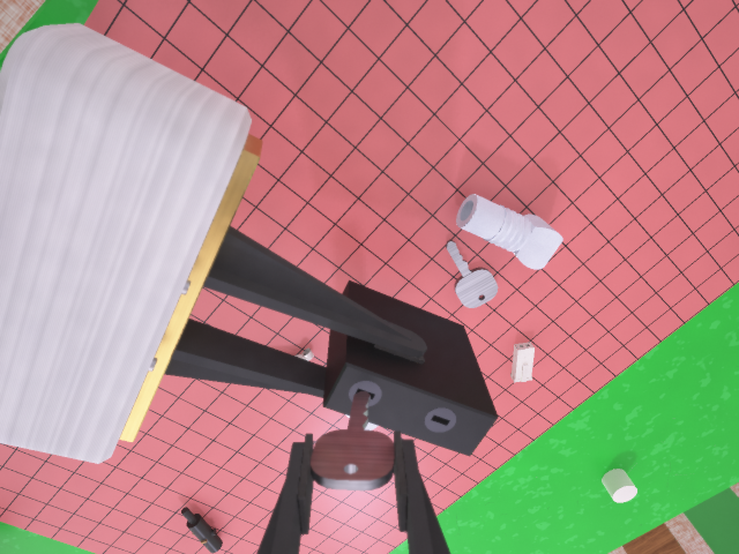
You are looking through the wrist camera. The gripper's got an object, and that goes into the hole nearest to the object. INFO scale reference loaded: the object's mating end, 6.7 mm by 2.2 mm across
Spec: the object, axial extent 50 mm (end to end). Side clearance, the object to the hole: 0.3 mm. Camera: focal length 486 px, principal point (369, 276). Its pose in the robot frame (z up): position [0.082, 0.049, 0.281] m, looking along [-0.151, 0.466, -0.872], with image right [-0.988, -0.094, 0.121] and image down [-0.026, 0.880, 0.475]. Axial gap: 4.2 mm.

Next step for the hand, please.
Tilt the object's back end 5° right and 10° away from the camera, pivoting on its leading end. Twist it 25° clockwise, as seen from its back end. Shift the object 0.6 mm right and 3.5 mm away from the camera. Then push it straight in.
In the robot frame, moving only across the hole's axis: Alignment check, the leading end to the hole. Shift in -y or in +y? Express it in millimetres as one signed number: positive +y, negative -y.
3.4
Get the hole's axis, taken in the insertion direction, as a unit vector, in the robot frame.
[-0.10, 0.04, -0.99]
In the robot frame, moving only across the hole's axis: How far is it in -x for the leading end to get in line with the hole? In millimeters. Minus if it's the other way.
1.0
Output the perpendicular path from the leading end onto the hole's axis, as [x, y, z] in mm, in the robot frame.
[-1.0, 3.4, 0.2]
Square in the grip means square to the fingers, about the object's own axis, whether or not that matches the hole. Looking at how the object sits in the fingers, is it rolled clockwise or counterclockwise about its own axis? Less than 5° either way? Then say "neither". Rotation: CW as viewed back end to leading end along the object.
neither
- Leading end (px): (363, 393)
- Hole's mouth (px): (365, 394)
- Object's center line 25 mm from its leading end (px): (357, 432)
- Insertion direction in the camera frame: [-0.02, -0.43, 0.90]
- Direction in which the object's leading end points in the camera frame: [0.07, -0.27, 0.96]
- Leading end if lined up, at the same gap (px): (365, 401)
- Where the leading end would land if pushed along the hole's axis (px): (363, 386)
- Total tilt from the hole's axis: 11°
